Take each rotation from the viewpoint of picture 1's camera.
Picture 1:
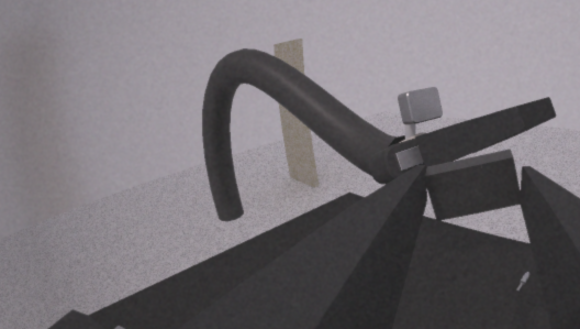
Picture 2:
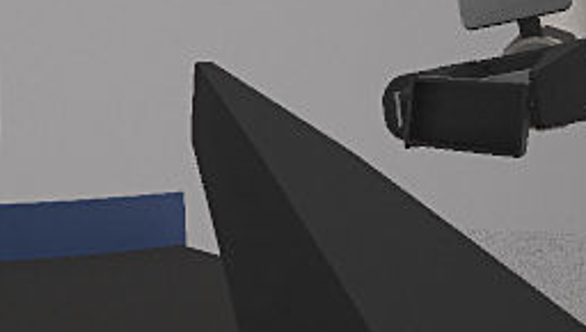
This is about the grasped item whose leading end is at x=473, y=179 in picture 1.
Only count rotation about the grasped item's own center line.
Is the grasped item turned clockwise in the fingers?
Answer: no
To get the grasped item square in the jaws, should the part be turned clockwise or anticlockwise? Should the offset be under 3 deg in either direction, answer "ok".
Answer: clockwise
